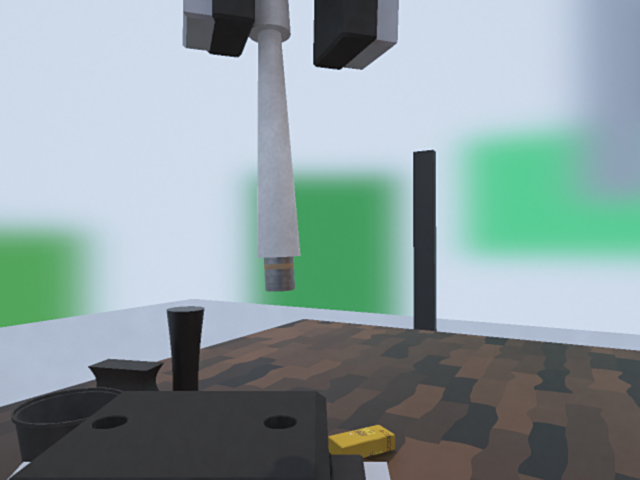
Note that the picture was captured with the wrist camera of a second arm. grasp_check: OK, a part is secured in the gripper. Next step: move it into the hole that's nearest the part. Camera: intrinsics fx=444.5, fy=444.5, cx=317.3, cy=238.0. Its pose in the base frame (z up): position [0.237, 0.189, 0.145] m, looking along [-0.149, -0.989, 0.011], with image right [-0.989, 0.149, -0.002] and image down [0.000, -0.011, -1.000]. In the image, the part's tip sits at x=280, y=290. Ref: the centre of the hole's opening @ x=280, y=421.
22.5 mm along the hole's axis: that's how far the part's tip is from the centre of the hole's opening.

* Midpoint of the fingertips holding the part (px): x=287, y=47
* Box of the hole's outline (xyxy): [263, 415, 296, 428]
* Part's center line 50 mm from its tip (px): x=268, y=2
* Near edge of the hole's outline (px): x=280, y=428
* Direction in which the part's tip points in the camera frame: [0.04, 1.00, -0.02]
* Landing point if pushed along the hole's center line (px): x=280, y=421
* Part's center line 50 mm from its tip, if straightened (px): x=280, y=1
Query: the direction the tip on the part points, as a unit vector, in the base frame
[-0.04, 0.01, -1.00]
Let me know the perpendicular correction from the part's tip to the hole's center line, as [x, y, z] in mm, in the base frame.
[0.0, 0.1, 0.0]
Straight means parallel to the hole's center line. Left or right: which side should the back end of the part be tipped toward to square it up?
Right
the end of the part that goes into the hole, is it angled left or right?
right
